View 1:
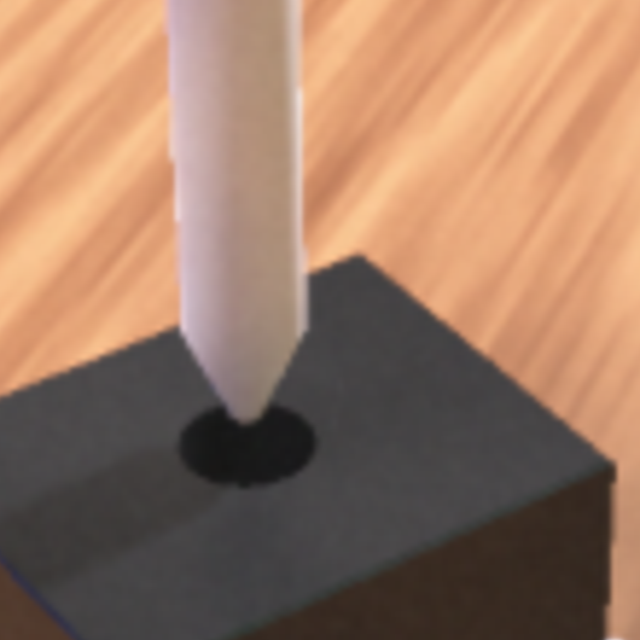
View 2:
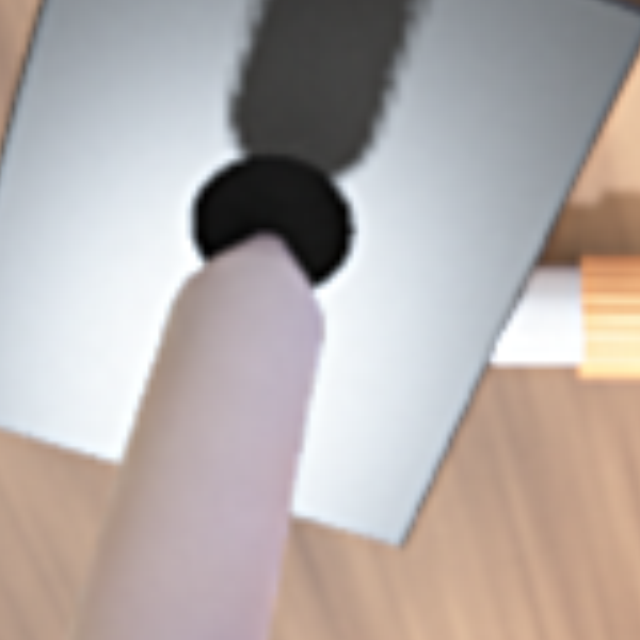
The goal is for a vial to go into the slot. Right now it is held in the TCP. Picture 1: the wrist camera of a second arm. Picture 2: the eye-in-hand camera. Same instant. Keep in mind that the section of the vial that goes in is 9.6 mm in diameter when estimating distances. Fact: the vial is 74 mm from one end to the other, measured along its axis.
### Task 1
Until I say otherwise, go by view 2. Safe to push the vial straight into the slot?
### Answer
Yes. It's lined up and straight, so push it straight in.
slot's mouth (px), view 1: (247, 443)
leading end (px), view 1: (246, 412)
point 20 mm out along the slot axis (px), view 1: (239, 238)
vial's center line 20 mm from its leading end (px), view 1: (239, 204)
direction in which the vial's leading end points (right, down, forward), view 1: [-0.05, 0.79, 0.61]
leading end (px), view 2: (266, 252)
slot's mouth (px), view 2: (271, 227)
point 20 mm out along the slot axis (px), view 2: (226, 402)
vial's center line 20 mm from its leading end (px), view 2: (217, 435)
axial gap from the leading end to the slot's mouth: 3.1 mm
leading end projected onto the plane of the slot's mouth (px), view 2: (272, 228)
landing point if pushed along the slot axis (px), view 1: (247, 443)
